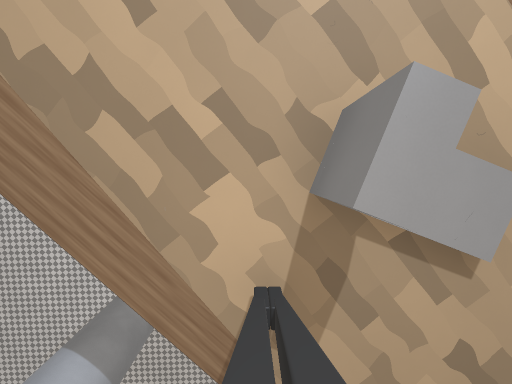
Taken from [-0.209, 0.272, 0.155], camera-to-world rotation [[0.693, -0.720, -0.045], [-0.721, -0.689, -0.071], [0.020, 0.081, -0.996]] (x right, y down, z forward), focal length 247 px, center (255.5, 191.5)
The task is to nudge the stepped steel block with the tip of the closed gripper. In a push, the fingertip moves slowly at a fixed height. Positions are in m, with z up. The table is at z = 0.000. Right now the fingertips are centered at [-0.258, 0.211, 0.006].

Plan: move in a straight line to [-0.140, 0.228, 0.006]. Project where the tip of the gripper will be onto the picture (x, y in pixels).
[384, 139]

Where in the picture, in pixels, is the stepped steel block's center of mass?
[397, 171]

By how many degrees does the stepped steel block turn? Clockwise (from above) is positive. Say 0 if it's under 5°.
22
